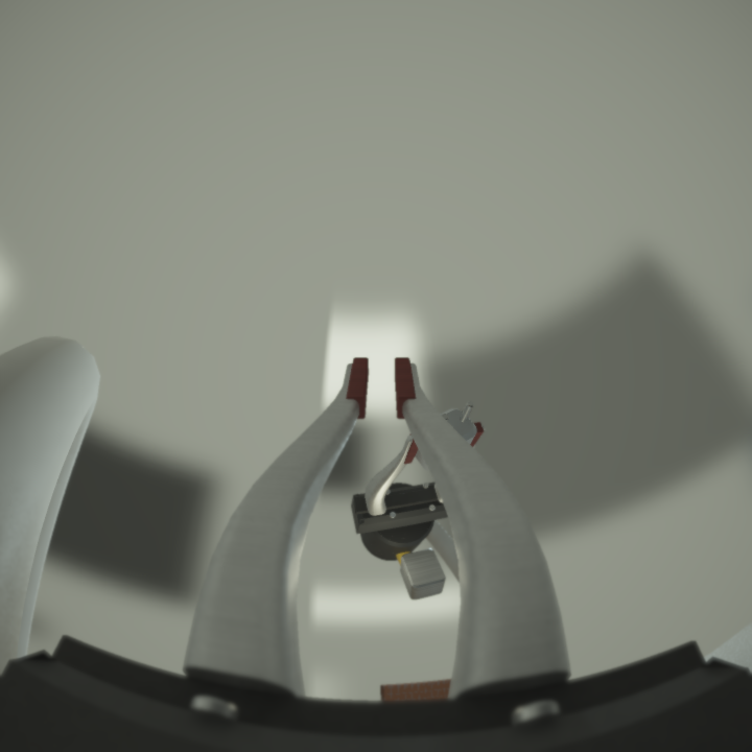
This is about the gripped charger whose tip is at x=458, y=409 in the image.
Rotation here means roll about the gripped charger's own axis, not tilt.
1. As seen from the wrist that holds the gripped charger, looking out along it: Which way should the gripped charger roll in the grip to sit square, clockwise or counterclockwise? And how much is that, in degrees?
Counterclockwise, 19 degrees
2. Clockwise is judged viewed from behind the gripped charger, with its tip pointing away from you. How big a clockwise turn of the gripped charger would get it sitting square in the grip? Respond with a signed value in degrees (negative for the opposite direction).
-19
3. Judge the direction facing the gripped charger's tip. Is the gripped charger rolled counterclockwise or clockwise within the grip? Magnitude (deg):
Counterclockwise, 19 degrees
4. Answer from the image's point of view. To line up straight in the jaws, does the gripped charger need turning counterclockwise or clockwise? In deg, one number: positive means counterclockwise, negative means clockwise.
-19
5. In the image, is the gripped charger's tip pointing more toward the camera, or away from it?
Toward
